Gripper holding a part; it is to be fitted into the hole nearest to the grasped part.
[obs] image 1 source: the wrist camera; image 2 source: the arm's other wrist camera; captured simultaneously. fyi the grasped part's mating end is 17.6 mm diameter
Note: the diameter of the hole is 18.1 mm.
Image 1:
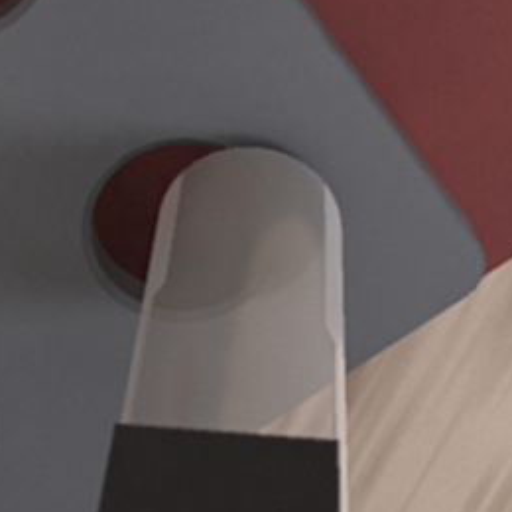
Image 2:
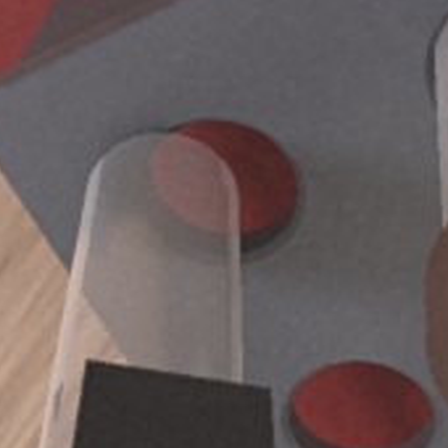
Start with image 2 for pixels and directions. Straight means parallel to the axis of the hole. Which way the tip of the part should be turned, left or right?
It should be turned to the right.

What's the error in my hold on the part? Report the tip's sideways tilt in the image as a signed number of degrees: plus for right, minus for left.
-5.6°

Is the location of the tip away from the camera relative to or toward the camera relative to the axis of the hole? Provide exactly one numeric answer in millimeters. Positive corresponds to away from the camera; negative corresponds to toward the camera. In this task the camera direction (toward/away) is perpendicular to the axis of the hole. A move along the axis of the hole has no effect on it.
1.8

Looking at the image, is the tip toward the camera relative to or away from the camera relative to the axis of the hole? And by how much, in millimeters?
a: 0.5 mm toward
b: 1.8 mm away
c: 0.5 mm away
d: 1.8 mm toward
b

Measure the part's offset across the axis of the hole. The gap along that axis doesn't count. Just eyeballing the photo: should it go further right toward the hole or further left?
It should go further right.

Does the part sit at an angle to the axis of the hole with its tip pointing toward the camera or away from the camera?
away

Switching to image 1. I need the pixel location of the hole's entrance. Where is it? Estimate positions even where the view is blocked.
(182, 232)

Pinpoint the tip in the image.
(249, 224)

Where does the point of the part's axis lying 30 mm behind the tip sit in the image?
(235, 397)

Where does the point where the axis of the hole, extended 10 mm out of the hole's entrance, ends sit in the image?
(186, 278)

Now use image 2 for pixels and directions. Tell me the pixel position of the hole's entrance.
(219, 193)

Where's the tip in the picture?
(162, 197)

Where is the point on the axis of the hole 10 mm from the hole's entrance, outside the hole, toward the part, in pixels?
(209, 238)

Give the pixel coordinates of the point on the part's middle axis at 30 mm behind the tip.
(150, 340)

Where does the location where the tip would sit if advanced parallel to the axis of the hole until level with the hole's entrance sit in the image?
(163, 192)

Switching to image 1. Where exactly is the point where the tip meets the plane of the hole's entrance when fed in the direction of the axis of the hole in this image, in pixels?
(249, 220)

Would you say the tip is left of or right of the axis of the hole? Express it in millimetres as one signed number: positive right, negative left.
6.6

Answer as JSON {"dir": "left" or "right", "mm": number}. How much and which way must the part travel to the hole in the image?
{"dir": "left", "mm": 6.6}
